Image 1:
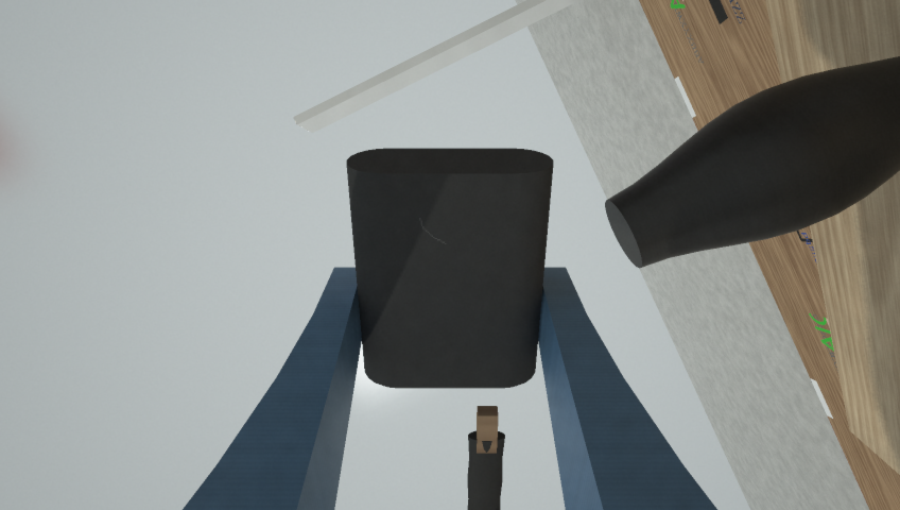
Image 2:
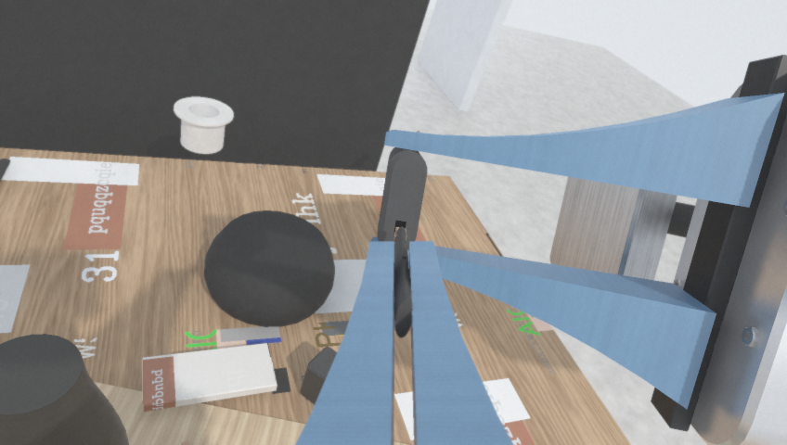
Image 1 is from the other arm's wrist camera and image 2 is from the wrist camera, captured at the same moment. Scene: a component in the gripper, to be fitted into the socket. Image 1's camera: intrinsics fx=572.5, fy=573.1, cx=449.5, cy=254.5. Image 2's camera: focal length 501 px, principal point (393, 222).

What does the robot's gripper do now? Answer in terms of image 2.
It's lined up and straight, so slide it straight in.

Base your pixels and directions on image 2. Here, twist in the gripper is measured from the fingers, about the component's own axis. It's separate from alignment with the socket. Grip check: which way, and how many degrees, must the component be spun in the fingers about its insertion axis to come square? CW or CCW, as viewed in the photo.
CCW 9.7°

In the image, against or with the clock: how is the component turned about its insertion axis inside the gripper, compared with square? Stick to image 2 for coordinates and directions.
with the clock

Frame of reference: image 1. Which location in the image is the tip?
(487, 410)

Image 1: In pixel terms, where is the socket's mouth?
(489, 374)

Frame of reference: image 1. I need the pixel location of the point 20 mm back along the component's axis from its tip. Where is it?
(484, 488)

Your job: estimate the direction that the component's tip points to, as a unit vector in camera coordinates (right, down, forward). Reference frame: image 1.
[0.00, -0.89, -0.46]

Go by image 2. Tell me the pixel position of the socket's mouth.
(400, 227)

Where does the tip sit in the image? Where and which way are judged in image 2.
(399, 234)

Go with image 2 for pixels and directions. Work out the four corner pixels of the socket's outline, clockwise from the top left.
(395, 220), (406, 221), (404, 235), (393, 233)

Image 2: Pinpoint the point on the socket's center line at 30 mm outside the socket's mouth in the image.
(401, 256)

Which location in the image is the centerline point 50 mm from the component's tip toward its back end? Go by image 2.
(403, 303)

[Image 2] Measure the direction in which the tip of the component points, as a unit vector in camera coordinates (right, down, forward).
[0.00, -0.21, 0.98]

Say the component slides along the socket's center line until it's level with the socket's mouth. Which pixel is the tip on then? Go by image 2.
(399, 227)

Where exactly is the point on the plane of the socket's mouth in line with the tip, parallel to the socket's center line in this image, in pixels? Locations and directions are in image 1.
(489, 374)
